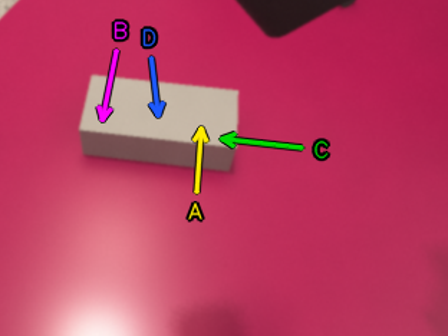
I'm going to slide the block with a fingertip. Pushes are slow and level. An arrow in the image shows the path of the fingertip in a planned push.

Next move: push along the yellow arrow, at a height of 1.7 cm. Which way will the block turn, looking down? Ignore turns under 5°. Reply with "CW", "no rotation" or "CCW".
CCW
